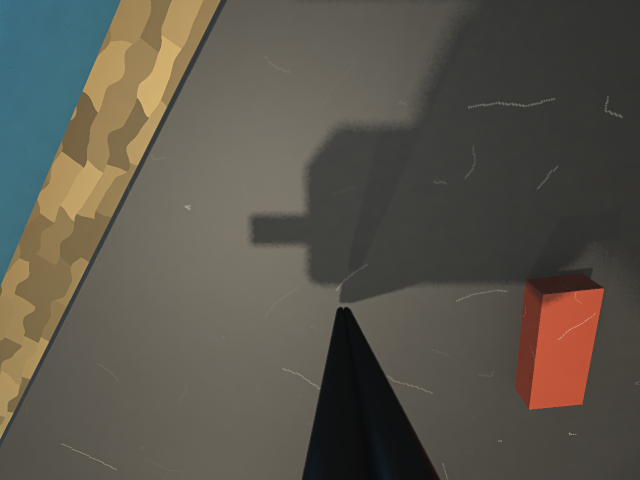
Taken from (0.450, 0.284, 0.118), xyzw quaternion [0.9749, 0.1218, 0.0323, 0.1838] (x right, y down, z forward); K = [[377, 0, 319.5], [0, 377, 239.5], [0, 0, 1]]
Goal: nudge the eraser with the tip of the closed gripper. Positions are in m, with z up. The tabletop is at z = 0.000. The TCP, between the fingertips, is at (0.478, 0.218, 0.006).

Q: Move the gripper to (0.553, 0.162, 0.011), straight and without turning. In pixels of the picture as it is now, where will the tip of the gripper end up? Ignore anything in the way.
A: (486, 470)

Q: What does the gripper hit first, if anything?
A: Nothing
